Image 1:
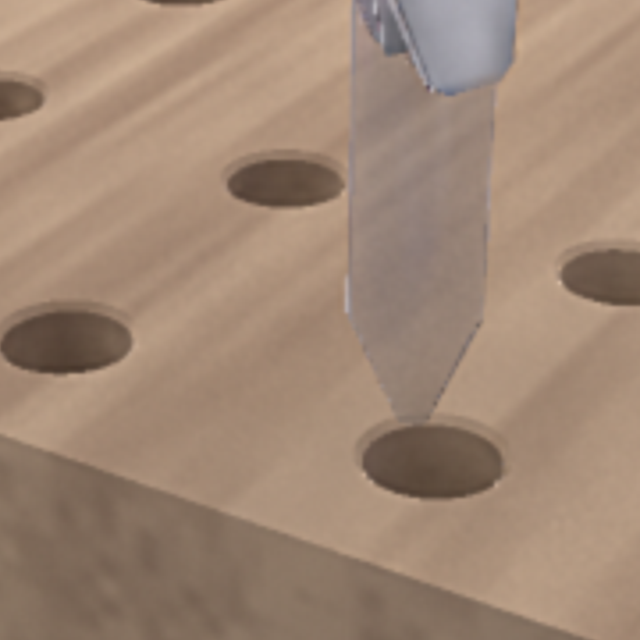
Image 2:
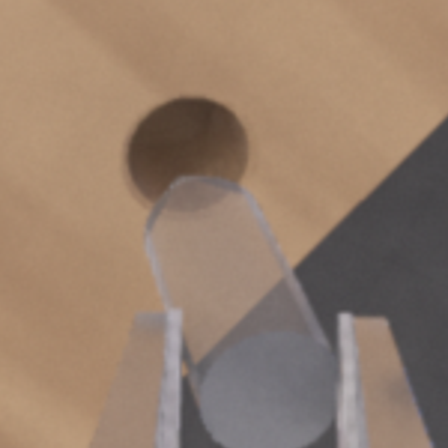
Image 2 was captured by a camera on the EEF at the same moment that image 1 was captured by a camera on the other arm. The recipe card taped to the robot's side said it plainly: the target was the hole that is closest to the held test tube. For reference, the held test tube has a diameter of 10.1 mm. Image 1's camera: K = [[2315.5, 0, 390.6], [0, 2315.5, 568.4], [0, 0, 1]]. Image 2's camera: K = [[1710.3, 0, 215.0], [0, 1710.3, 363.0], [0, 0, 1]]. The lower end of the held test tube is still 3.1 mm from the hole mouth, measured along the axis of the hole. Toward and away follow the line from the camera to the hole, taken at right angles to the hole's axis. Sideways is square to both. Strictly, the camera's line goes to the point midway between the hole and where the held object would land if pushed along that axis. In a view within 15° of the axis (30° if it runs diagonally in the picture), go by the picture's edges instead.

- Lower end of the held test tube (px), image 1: [412, 416]
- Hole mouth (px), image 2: [190, 158]
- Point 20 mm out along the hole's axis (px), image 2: [233, 258]
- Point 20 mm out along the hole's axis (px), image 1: [442, 220]
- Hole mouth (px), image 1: [433, 454]
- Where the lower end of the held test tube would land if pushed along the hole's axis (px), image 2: [180, 175]
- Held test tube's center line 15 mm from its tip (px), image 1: [418, 240]

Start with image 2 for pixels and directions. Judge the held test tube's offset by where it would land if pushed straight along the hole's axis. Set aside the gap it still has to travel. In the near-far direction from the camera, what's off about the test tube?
It's too far from the camera.

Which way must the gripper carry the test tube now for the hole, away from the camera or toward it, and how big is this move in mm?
Toward the camera, 1 mm.
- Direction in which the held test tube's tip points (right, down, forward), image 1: [-0.02, 0.81, 0.58]
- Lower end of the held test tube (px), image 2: [186, 189]
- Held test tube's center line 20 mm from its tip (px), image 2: [230, 294]
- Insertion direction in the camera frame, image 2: [-0.18, -0.49, 0.85]
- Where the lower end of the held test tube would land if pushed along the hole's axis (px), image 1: [411, 451]

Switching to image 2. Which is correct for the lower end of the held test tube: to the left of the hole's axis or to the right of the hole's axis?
Left
